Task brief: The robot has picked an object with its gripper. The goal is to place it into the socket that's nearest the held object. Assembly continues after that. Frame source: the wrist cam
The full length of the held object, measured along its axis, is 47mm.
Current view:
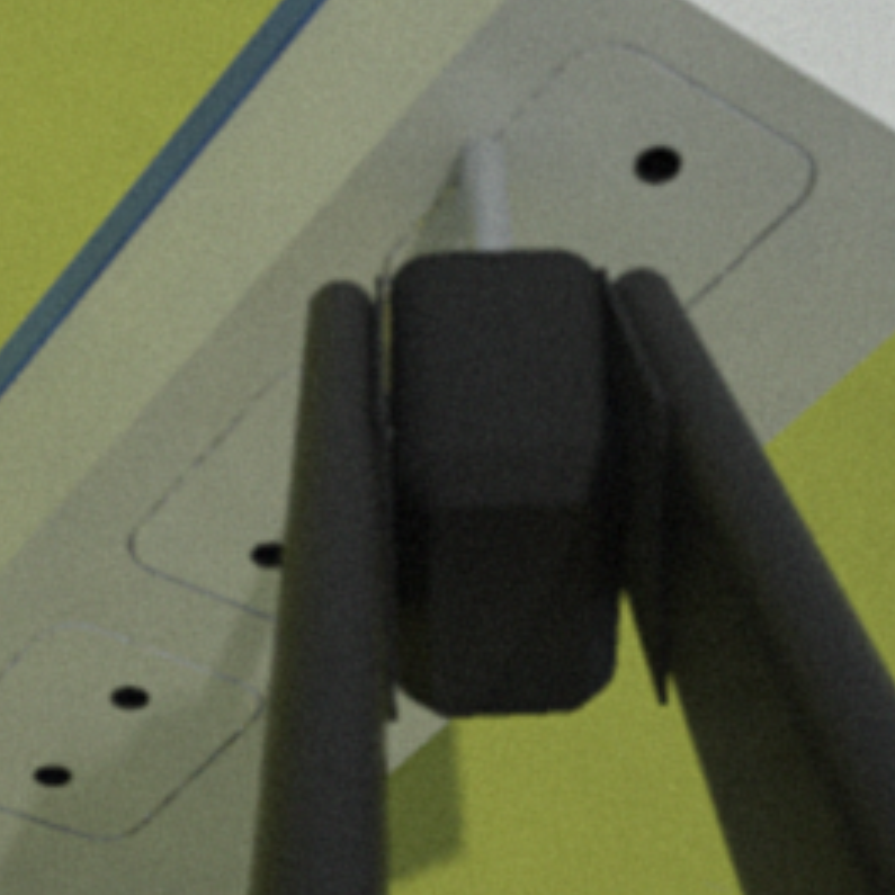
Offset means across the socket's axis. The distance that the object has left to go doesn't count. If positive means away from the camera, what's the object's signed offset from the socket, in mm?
-2 mm
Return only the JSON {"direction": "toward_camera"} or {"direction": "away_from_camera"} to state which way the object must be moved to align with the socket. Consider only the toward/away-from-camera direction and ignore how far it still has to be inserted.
{"direction": "away_from_camera"}
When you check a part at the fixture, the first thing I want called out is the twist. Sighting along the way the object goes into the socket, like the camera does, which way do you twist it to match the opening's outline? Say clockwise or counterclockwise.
clockwise
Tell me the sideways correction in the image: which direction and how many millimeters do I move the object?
Right, 12 mm
